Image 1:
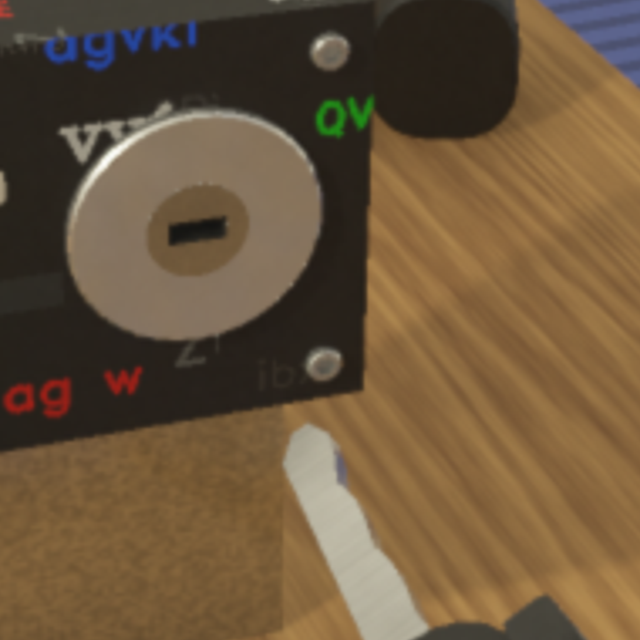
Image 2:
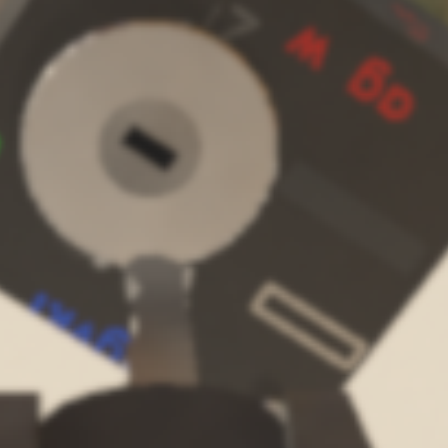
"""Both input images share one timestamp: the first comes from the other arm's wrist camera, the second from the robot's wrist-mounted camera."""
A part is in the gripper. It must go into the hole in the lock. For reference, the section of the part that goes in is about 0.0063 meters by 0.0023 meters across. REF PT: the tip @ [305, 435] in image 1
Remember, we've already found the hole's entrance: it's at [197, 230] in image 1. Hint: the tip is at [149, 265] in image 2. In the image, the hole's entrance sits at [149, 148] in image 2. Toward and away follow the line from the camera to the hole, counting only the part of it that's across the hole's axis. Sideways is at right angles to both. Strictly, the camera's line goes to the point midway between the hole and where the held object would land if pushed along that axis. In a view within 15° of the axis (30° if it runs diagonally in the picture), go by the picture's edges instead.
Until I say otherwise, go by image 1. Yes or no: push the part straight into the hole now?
No. Roll the part 34° clockwise, as seen from its tail end. Then slide it straight in.
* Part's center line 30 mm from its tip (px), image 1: [398, 628]
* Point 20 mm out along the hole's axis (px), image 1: [245, 322]
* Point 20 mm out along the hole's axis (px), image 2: [149, 200]
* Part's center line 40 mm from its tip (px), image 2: [161, 434]
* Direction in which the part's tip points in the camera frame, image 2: [-0.03, -0.32, 0.95]
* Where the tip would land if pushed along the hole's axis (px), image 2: [150, 145]
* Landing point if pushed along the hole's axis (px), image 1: [198, 232]
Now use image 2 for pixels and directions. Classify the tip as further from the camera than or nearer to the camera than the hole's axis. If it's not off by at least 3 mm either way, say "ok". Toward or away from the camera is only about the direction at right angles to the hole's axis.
ok
